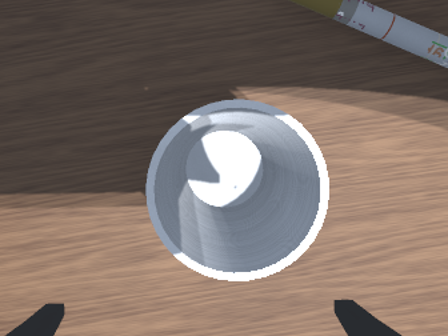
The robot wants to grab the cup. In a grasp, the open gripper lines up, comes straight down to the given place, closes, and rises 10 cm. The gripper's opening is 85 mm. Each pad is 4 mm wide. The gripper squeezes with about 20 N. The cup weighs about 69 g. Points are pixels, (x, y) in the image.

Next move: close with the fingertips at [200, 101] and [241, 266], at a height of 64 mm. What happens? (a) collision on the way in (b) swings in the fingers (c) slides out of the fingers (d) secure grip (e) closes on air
d
